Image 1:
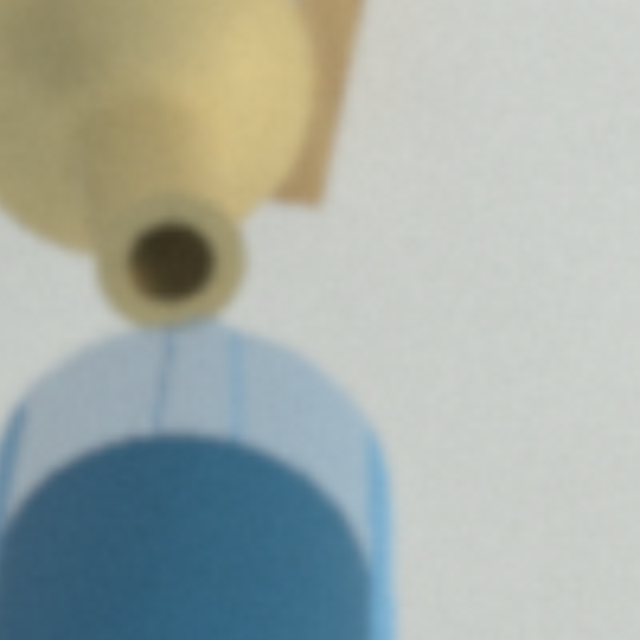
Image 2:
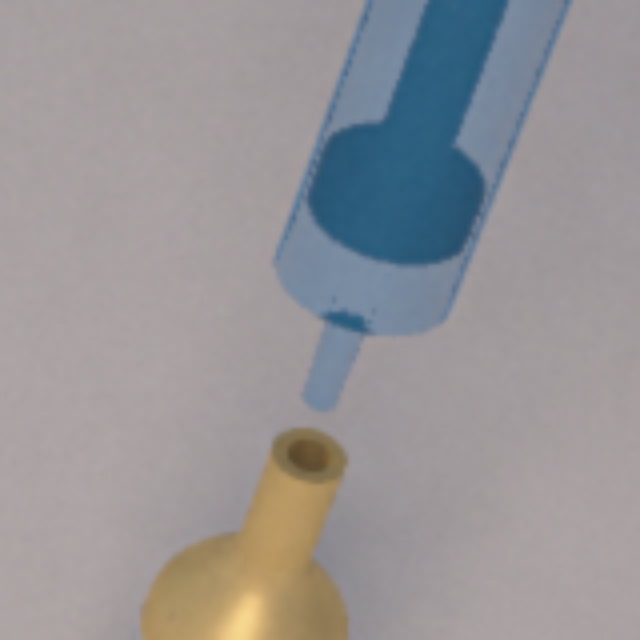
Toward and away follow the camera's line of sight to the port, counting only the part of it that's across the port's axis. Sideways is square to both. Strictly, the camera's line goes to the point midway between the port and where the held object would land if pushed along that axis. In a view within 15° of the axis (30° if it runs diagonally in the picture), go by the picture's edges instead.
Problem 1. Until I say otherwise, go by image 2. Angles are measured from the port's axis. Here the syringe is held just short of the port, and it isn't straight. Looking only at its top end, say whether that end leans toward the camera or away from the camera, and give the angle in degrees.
Away from the camera, 8°
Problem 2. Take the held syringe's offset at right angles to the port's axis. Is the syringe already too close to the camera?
Yes
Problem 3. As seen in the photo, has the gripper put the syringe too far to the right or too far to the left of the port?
It has put it too far to the left.
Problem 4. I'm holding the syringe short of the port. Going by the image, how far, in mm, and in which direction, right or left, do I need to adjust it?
1 mm, right
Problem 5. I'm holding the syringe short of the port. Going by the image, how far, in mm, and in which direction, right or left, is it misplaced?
1 mm, left
